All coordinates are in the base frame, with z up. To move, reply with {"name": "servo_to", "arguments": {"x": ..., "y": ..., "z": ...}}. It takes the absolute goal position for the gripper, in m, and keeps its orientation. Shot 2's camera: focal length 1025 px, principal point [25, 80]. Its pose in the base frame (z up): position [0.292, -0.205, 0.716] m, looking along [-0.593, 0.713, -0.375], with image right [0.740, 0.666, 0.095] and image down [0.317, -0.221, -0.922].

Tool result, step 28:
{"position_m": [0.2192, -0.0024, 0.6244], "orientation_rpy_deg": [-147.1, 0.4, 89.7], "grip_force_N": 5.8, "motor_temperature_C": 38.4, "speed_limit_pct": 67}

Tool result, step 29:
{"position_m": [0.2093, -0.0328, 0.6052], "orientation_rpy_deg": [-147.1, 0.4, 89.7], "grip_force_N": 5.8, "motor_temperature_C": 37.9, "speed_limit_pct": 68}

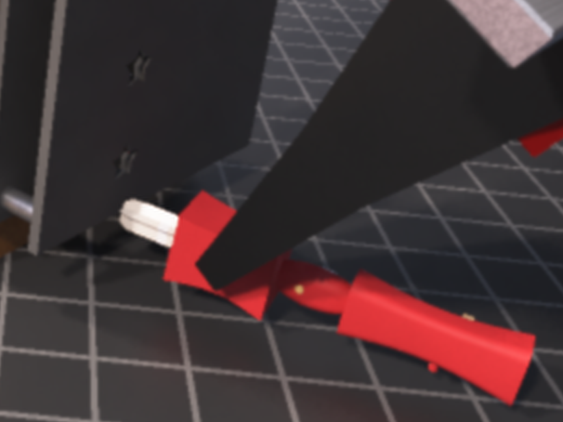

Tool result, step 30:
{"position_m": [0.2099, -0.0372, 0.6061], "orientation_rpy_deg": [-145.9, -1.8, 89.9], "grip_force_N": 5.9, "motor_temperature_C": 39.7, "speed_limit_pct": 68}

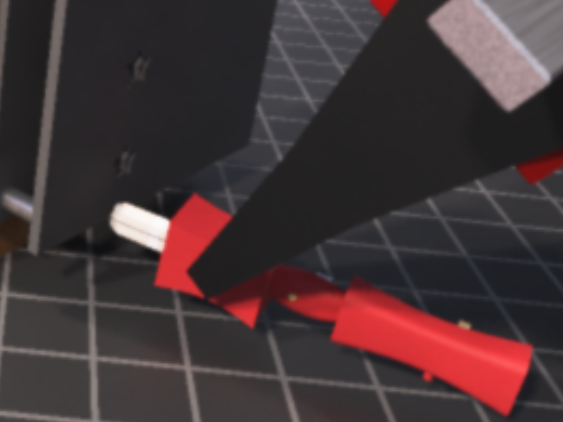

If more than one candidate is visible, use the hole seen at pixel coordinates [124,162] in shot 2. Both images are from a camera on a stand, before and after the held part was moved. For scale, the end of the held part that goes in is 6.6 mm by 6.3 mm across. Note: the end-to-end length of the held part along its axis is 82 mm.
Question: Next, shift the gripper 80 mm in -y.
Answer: {"name": "servo_to", "arguments": {"x": 0.2099, "y": -0.1172, "z": 0.6061}}
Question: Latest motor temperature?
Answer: 39.7 C
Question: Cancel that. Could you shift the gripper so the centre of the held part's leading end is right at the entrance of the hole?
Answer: {"name": "servo_to", "arguments": {"x": 0.2060, "y": -0.0304, "z": 0.6148}}
